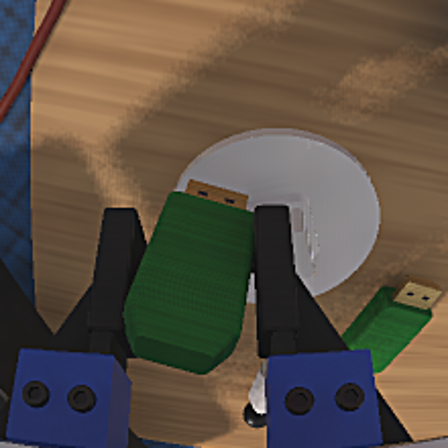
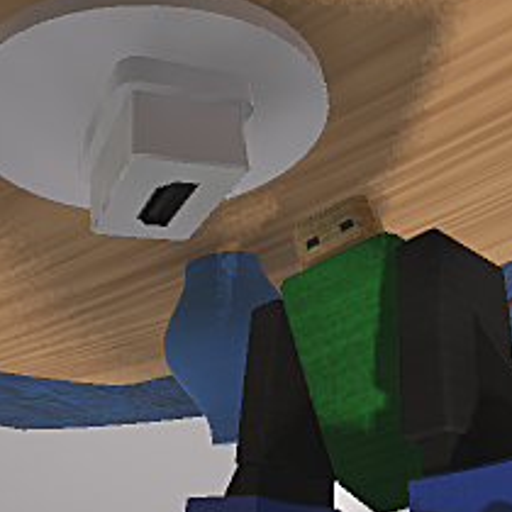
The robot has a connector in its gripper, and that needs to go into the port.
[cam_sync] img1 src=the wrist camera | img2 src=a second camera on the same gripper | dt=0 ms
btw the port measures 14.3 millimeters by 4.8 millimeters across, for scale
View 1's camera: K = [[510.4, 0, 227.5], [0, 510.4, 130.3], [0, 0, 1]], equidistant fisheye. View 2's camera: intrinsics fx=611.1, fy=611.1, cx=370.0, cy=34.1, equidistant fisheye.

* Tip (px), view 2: (329, 214)
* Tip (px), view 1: (217, 194)
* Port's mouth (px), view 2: (164, 205)
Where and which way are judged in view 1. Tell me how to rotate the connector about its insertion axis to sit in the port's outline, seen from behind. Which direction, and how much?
Counterclockwise, 29 degrees
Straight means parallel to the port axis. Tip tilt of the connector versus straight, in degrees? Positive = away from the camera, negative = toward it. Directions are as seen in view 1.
-2°
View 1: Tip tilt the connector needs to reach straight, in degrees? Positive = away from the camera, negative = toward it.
+2°
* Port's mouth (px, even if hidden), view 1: (261, 264)
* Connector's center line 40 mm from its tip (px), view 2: (413, 458)
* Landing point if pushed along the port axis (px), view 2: (326, 203)
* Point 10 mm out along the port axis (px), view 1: (262, 291)
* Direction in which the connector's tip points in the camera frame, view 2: [-0.30, -0.68, 0.66]
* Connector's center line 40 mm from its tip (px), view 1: (180, 327)
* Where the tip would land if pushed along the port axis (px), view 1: (217, 189)
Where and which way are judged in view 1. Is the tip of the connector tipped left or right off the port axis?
Right
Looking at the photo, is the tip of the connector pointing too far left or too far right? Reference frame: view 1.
It's pointing too far right.
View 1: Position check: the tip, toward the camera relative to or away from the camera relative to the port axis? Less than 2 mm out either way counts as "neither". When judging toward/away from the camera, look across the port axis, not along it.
Toward
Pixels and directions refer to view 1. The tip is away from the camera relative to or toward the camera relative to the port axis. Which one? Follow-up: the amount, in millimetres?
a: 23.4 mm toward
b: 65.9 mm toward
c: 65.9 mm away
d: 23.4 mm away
a
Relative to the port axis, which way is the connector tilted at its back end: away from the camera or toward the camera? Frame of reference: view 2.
Toward
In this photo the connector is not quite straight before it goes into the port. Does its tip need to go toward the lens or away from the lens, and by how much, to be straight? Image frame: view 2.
Toward the lens, 6°
